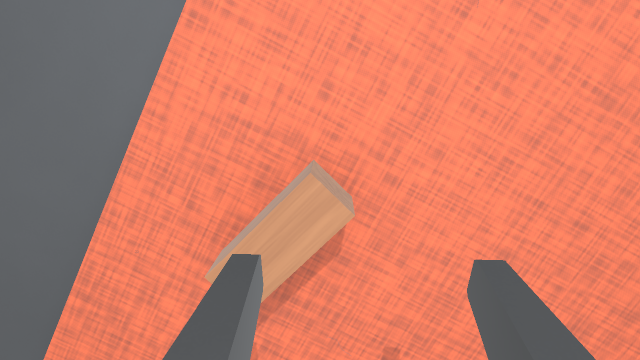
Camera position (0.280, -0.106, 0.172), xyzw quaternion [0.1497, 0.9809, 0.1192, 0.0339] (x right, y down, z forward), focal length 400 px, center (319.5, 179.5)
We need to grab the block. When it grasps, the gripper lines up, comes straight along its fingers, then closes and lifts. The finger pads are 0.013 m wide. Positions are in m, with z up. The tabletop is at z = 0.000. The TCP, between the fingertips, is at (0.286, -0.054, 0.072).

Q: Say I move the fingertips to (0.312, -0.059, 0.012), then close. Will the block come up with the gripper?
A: Yes.

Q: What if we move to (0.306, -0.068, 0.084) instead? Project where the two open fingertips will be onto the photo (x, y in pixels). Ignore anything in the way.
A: (156, 263) and (390, 269)

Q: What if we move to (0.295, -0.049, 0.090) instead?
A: (218, 334) and (461, 341)
